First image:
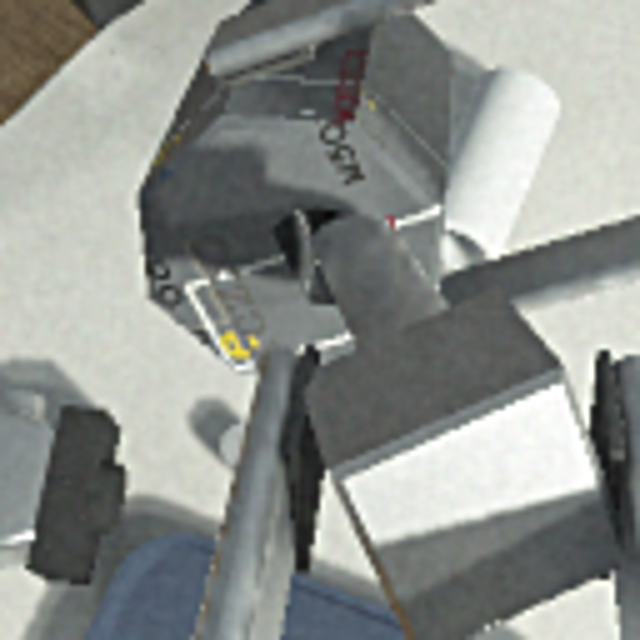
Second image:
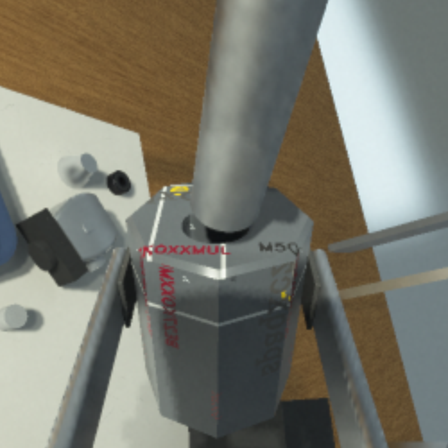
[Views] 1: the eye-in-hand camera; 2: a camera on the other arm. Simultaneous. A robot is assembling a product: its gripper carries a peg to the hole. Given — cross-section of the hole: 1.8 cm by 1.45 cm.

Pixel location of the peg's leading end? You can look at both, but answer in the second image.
(224, 204)

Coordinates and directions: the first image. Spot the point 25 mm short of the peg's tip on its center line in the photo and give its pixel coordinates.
(386, 327)

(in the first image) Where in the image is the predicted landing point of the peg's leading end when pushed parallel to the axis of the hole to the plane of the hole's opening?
(360, 233)

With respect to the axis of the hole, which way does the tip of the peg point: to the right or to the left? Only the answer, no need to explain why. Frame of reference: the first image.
left

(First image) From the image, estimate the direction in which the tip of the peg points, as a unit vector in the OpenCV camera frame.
[-0.22, -0.36, 0.91]

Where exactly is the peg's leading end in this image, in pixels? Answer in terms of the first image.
(355, 268)

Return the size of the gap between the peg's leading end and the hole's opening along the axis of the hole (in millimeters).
10 mm

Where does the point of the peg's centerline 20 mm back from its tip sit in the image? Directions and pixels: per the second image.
(240, 136)

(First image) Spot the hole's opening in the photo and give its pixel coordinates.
(321, 258)

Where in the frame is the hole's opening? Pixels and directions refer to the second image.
(215, 225)

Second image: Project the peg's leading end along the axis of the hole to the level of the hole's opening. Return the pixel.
(224, 241)

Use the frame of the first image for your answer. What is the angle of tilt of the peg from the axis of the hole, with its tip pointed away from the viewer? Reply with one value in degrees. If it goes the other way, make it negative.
17

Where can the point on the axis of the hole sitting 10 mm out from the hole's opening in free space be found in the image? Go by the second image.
(215, 190)

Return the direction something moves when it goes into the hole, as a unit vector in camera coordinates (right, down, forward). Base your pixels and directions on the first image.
[0.03, -0.58, 0.81]

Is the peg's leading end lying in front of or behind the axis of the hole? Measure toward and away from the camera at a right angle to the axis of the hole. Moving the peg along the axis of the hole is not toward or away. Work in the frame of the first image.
in front

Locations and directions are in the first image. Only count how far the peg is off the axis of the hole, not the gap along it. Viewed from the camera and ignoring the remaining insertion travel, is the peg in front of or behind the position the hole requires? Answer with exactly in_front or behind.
in_front

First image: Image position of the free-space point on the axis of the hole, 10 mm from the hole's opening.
(314, 293)
